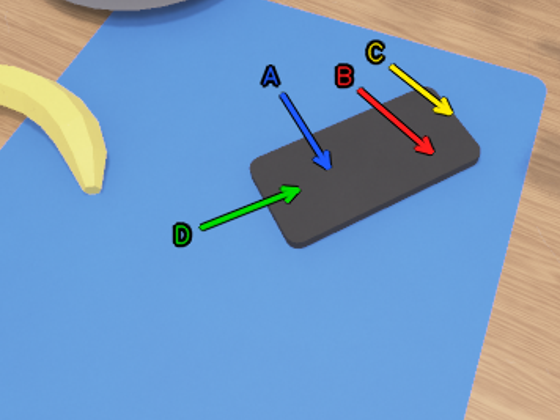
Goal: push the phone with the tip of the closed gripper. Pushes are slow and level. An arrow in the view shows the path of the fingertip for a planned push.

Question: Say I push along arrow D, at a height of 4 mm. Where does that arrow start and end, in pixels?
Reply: From (202, 227) to (296, 189)

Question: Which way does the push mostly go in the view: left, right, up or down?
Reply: right

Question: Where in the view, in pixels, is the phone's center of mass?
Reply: (366, 161)

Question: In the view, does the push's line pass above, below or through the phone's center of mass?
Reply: Through it

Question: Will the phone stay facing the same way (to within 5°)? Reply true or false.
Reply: true
